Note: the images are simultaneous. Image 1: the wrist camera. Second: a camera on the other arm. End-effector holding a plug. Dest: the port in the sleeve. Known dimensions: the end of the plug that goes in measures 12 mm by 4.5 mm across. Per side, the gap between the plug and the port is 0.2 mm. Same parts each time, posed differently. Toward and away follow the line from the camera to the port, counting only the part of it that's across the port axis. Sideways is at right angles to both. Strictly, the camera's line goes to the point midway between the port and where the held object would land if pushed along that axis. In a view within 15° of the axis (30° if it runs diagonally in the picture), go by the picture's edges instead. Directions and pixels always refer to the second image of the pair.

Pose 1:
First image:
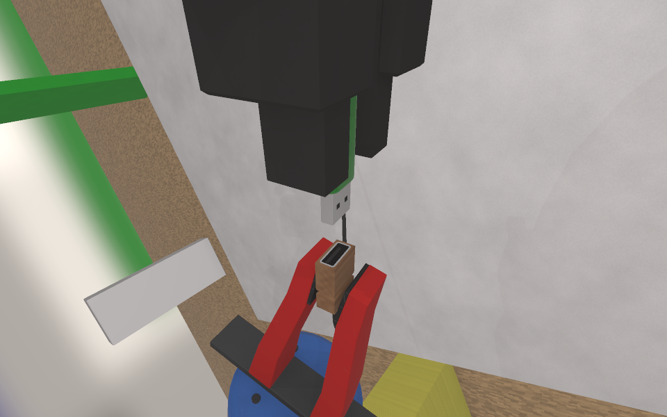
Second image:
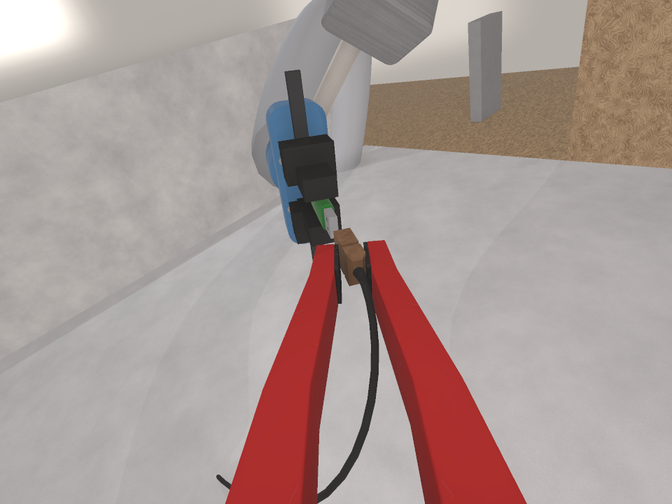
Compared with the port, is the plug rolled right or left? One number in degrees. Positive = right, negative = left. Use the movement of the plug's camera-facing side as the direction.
0

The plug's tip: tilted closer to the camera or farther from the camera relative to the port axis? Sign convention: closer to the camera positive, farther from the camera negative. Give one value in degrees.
0

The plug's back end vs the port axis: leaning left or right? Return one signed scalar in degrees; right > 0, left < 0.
0

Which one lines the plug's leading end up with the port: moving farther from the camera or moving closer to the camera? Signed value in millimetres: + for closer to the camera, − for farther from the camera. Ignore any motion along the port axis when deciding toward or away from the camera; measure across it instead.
0.0
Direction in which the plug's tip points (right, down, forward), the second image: [0.25, 0.50, -0.83]

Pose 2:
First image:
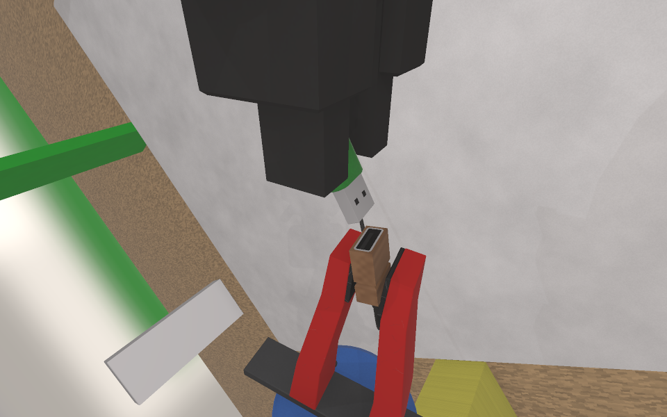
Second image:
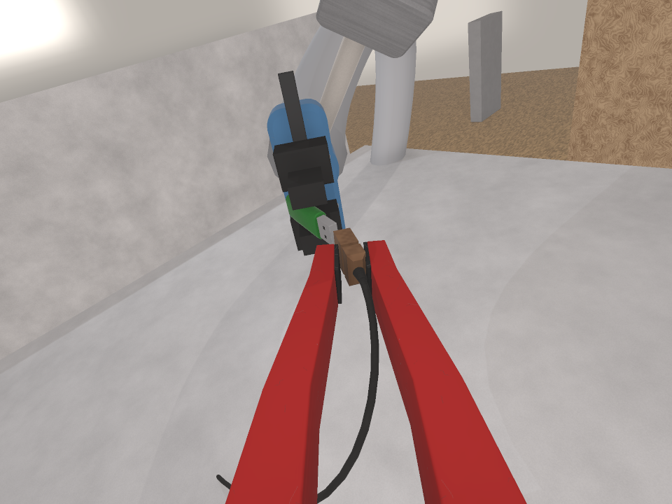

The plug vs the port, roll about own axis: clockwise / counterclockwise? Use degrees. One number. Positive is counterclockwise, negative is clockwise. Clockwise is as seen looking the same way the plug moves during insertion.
-4

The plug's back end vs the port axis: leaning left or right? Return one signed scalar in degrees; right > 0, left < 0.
-17
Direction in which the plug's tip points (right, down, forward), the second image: [0.54, 0.42, -0.73]

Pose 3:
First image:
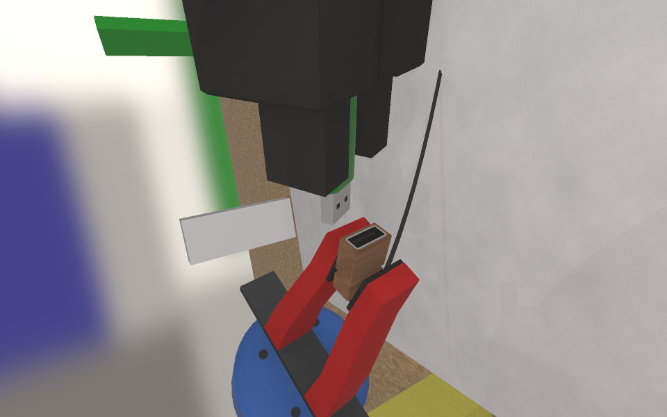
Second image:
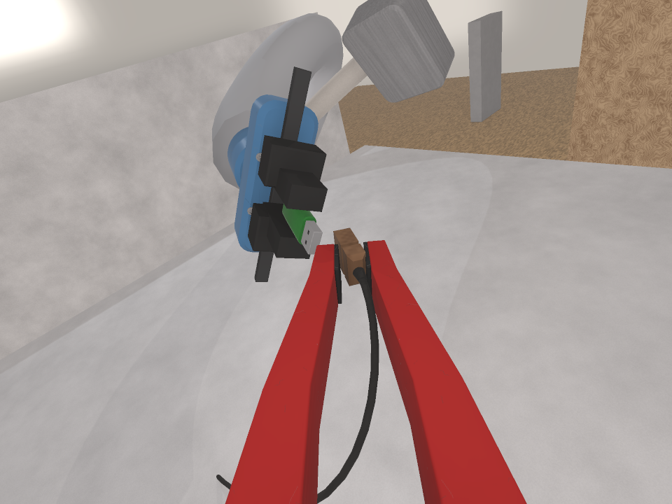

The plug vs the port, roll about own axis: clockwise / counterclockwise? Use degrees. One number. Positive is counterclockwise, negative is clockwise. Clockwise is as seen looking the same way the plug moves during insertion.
21

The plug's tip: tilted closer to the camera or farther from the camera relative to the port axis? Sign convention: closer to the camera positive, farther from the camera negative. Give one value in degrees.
-4

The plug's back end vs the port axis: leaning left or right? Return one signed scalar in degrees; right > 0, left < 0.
-6

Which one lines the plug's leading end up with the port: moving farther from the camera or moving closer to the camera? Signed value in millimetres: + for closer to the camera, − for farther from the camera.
-5.9
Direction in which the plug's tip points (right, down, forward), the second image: [0.36, 0.51, -0.78]
